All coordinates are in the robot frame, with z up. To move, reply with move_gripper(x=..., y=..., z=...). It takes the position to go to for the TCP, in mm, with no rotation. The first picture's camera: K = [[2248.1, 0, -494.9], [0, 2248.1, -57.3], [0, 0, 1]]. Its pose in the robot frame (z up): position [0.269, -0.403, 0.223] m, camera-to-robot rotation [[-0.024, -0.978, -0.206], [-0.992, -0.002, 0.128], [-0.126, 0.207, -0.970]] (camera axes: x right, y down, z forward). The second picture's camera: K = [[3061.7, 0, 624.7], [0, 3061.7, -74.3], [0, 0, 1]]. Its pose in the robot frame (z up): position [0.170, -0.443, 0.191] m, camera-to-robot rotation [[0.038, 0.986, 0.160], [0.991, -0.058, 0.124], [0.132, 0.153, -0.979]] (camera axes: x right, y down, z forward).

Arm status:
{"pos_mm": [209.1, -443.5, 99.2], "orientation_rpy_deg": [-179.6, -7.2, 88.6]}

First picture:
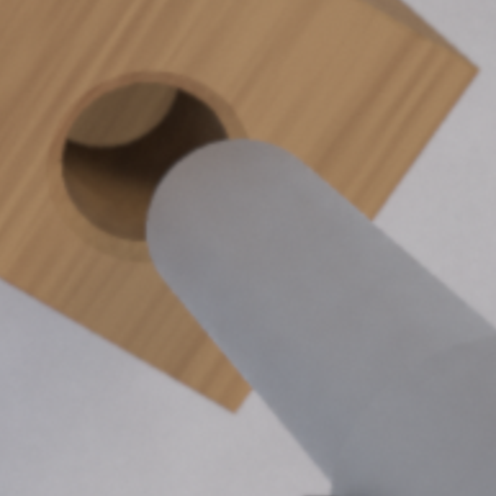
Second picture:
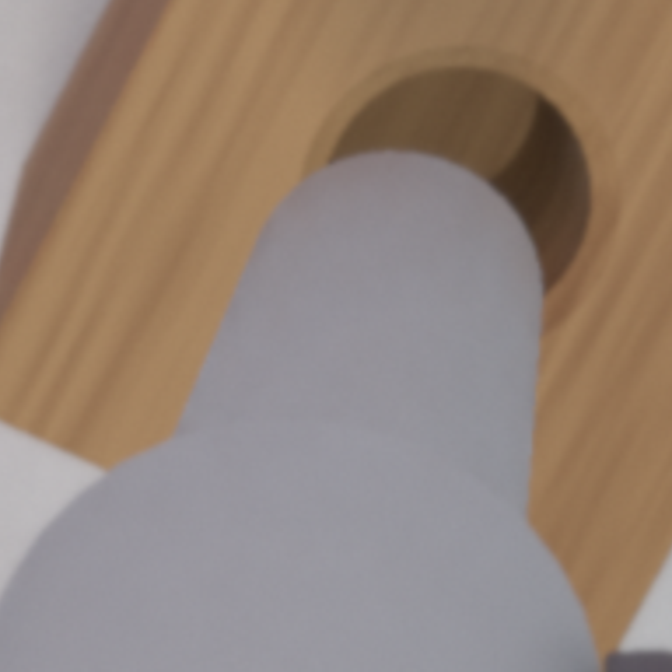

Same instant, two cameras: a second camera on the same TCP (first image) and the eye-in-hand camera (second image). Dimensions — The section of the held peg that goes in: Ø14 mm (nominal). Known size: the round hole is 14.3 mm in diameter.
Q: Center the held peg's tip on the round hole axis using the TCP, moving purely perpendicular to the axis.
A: move_gripper(x=208.8, y=-439.1, z=99.2)

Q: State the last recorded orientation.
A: [-179.6, -7.2, 88.6]

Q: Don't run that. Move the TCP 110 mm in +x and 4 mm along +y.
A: move_gripper(x=319.1, y=-439.5, z=99.2)
